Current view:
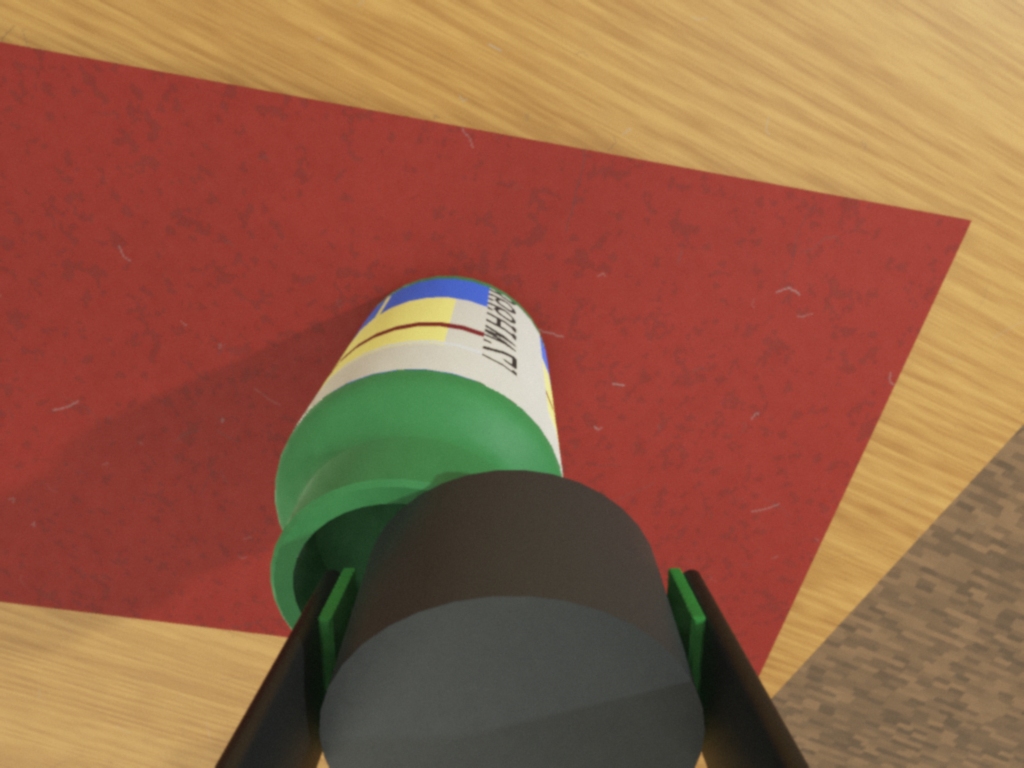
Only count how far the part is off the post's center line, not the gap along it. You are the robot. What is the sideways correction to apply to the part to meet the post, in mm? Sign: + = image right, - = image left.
-19.8 mm
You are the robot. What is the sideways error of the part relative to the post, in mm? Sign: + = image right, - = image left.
+19.8 mm
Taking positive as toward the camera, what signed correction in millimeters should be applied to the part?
-2.5 mm
